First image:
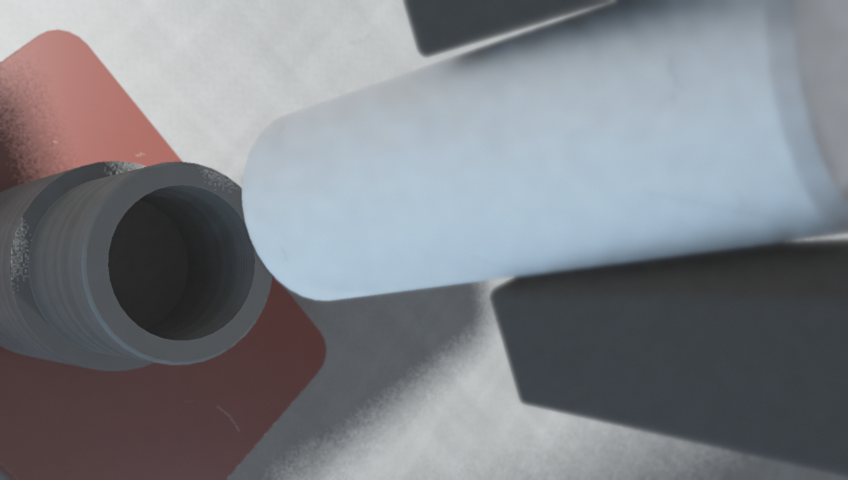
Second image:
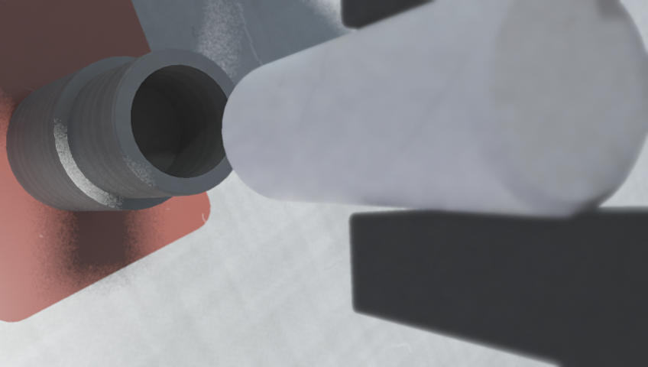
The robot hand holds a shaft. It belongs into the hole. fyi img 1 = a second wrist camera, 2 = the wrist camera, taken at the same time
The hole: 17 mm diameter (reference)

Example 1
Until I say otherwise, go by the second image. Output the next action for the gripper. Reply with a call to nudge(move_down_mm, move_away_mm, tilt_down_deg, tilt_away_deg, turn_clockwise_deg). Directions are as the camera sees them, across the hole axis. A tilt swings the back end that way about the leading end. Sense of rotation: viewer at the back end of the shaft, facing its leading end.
nudge(-3.9, 1.8, 0, 11, 0)
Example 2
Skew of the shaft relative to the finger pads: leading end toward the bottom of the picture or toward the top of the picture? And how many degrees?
up, 2°
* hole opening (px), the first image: [185, 262]
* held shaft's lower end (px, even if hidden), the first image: [312, 207]
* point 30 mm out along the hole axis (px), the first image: [336, 256]
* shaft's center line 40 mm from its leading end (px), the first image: [767, 100]
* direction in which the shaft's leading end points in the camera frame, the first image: [-0.74, 0.13, 0.66]
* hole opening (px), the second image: [184, 121]
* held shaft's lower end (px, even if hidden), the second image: [284, 132]
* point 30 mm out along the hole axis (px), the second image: [304, 94]
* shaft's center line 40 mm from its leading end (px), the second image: [527, 95]
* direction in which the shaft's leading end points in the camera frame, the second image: [-0.47, 0.00, 0.88]
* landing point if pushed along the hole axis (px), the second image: [179, 149]
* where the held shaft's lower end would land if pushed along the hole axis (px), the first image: [180, 223]
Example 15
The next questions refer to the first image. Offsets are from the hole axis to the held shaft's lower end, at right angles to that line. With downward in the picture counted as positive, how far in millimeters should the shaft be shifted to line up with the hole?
+4.3 mm
